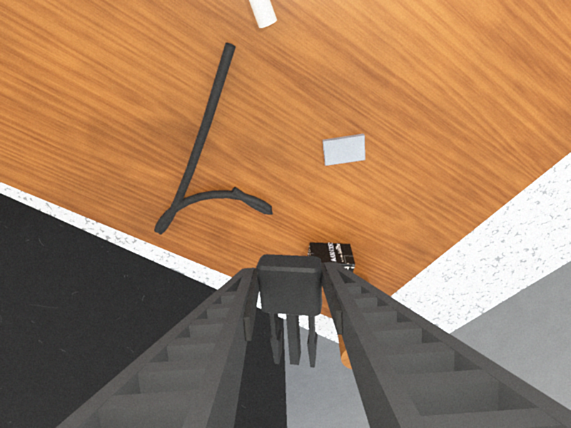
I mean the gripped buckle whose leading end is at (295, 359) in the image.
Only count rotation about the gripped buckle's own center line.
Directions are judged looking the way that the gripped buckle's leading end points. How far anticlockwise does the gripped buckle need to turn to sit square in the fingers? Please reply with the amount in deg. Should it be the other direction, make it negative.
12.1
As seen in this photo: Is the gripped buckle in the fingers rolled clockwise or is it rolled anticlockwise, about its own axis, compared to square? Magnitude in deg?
12.1° clockwise
